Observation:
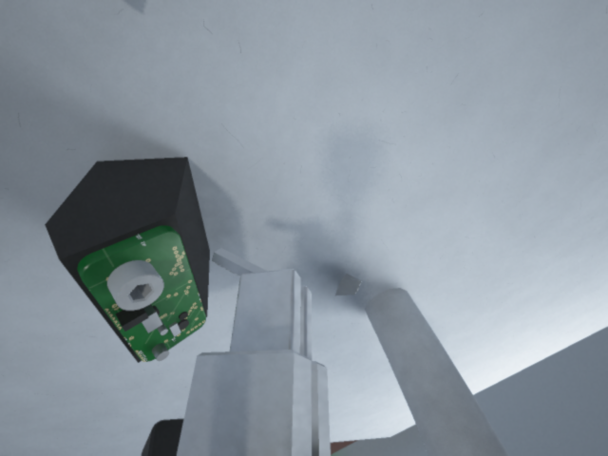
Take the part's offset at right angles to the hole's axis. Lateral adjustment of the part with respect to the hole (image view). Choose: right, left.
Left

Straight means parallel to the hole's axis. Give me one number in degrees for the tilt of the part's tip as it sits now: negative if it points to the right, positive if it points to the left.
+14°

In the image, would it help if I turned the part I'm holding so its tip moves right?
Yes

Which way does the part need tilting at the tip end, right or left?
Right

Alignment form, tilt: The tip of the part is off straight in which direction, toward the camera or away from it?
The tip is off straight by 2° toward the camera.

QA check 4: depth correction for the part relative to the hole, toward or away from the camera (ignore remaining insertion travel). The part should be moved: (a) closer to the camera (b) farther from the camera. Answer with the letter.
a
